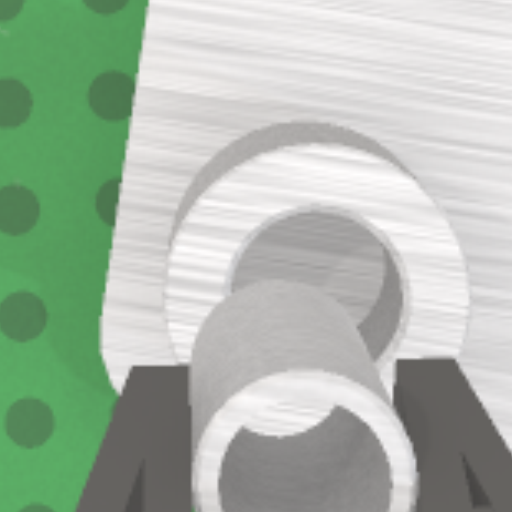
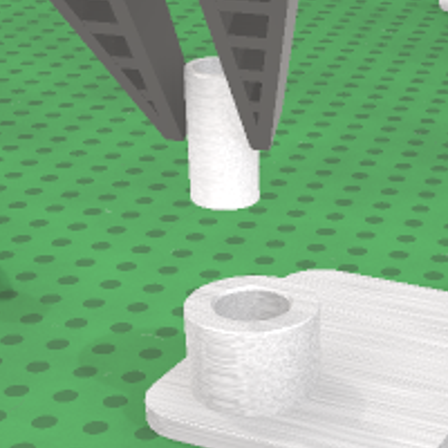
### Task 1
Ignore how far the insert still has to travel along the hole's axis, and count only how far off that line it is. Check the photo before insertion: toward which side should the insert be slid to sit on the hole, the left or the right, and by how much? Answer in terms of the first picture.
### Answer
The right, 4.9 mm
